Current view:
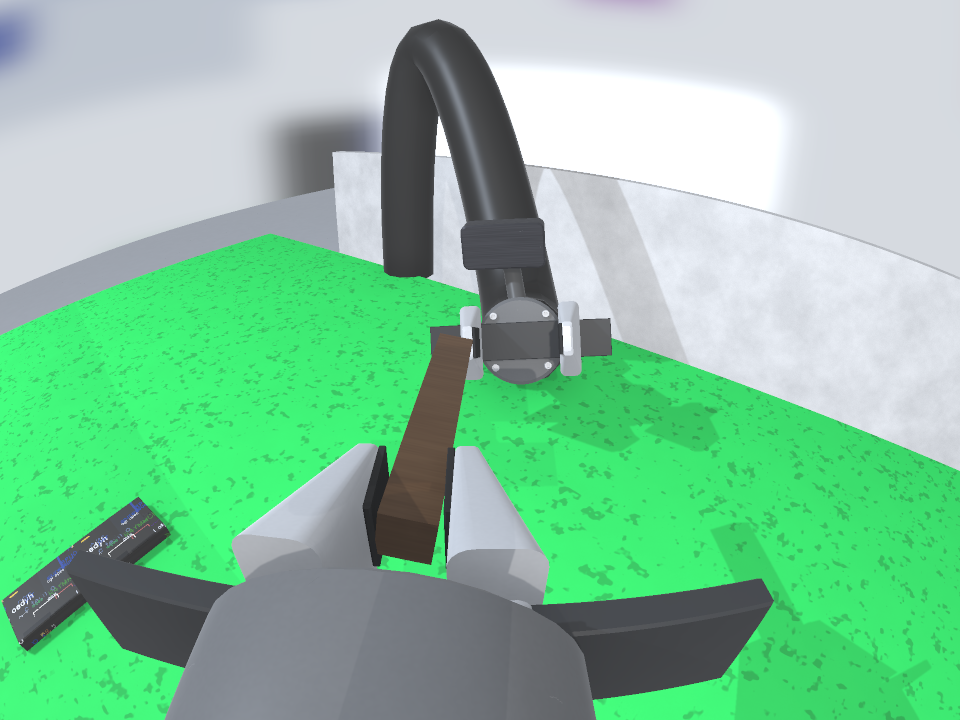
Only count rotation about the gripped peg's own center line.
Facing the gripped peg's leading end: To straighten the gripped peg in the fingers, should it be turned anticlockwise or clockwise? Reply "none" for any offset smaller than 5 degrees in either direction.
clockwise
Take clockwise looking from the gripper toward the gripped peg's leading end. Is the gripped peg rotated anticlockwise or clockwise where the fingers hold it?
clockwise
